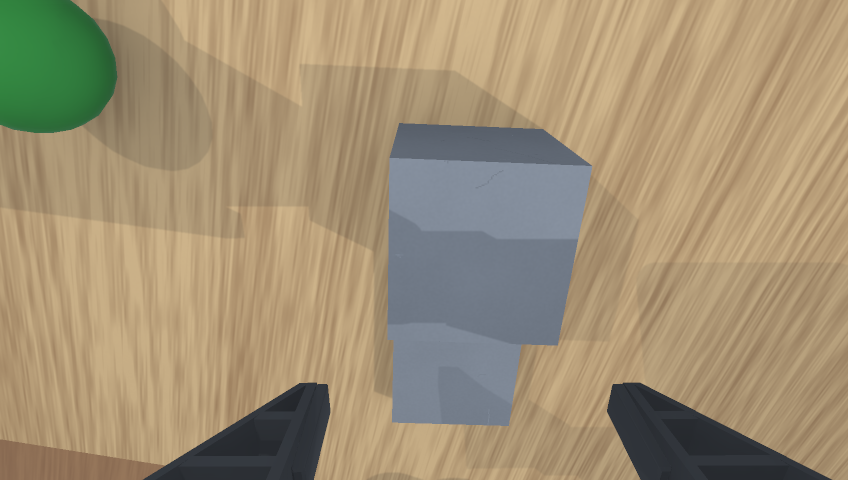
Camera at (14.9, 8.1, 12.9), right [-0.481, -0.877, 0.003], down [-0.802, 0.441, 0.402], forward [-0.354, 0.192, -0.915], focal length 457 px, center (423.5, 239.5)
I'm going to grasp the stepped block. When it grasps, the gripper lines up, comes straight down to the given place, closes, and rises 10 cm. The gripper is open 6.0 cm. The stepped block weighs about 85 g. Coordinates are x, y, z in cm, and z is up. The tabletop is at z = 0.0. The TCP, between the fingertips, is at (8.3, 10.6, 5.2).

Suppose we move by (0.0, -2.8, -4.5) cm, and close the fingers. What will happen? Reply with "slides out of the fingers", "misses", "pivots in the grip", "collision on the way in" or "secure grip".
collision on the way in

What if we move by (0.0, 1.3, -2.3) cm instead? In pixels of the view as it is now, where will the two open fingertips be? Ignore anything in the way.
(305, 353) and (530, 353)
